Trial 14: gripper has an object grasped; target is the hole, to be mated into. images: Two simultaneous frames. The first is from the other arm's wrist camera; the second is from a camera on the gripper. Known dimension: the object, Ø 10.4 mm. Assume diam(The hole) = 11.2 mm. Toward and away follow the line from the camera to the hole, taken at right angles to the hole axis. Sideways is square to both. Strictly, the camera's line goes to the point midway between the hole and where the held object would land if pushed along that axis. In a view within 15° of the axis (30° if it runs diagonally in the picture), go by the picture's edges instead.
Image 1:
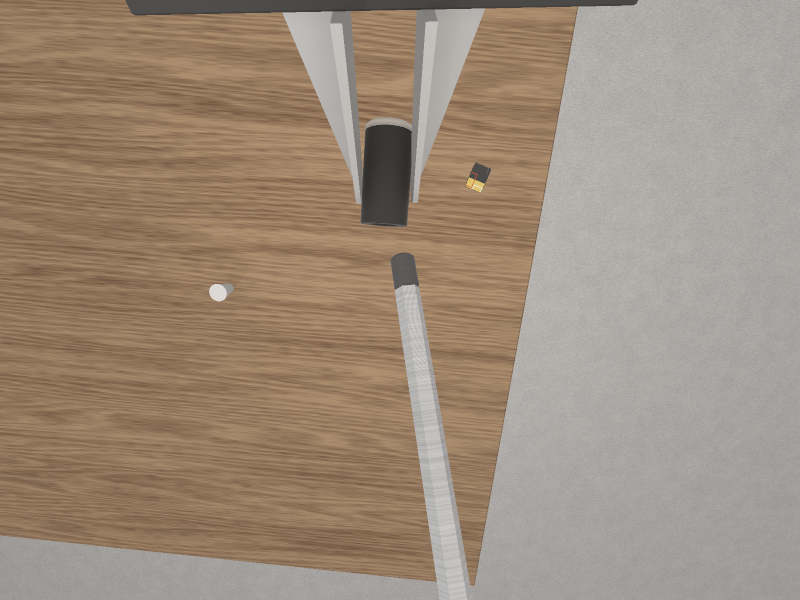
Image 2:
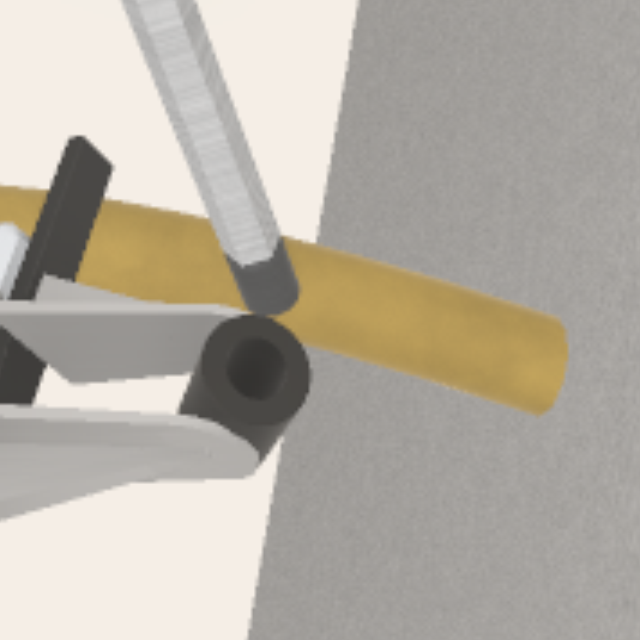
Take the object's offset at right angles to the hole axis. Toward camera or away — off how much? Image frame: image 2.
8 mm away from the camera.
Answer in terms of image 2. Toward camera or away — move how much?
8 mm toward the camera.
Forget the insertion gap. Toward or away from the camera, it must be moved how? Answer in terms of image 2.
Toward the camera
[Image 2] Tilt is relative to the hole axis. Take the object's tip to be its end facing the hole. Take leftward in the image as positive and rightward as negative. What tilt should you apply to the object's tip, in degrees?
28°
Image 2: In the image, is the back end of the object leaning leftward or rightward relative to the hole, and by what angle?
Leftward, 28°
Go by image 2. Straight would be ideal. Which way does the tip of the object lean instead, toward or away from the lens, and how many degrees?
Toward the lens, 5°
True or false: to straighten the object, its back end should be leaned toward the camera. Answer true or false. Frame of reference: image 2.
true
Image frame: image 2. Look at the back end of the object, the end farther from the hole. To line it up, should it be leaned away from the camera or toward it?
Toward it
